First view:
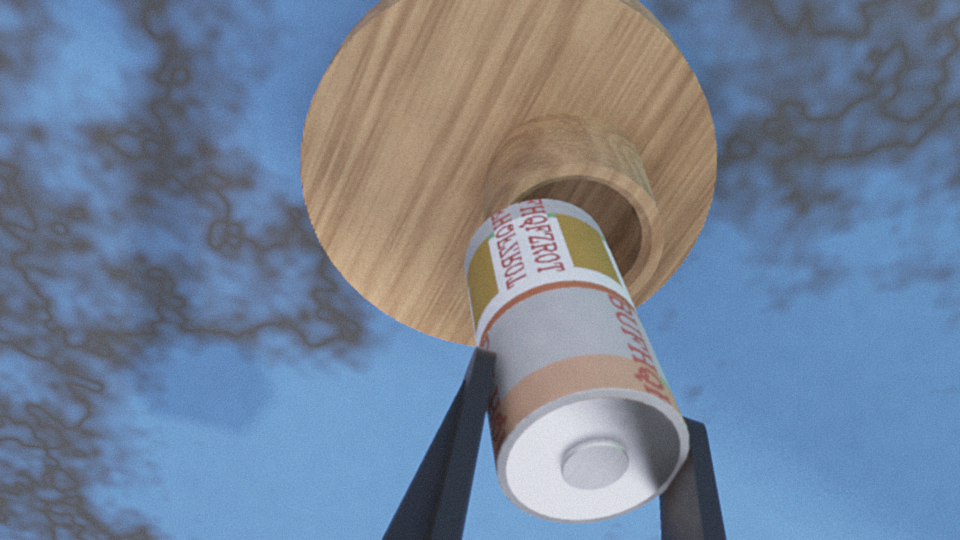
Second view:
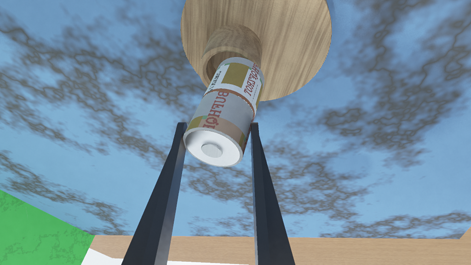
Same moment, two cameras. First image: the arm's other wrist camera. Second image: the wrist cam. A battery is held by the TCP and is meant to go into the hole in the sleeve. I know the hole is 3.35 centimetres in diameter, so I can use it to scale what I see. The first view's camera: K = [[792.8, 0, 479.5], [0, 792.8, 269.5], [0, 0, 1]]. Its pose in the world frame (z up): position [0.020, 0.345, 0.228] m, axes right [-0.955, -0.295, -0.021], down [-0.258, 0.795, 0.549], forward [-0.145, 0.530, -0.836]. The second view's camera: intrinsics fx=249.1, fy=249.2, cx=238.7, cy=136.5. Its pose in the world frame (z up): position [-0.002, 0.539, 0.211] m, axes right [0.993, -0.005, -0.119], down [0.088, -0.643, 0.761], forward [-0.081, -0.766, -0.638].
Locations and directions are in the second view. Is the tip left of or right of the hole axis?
Right
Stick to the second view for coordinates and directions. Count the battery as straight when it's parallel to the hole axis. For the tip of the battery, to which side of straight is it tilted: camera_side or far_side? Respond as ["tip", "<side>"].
["tip", "camera_side"]
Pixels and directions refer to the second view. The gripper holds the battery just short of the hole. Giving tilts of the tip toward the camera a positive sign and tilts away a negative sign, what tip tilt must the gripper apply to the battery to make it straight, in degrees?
-2.2°
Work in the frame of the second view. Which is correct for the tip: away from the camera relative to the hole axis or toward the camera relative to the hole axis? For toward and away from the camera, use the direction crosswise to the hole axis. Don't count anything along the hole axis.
Toward
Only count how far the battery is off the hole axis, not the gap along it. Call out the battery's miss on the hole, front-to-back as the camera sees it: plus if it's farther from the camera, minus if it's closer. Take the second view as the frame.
-4 mm
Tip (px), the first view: x=535, y=260
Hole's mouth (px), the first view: x=572, y=245
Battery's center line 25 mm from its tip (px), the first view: x=555, y=328
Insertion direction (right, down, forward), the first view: [0.02, -0.55, 0.84]
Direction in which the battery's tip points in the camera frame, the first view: [-0.10, -0.57, 0.82]
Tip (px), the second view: x=240, y=78
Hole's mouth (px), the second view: x=229, y=74
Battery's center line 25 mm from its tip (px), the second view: x=230, y=103
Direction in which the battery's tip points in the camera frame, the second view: [0.24, -0.75, 0.61]
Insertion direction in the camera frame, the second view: [0.12, -0.76, 0.64]
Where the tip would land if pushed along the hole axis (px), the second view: x=241, y=72
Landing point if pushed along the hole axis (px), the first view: x=534, y=244
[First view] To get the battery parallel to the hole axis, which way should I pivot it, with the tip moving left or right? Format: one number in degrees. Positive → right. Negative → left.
6.9
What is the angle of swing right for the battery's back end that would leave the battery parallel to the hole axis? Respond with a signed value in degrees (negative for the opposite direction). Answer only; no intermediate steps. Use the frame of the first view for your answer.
-6.9
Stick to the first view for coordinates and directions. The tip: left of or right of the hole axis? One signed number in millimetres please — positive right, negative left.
-9
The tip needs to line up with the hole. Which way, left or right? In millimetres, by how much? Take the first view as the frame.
9 mm right
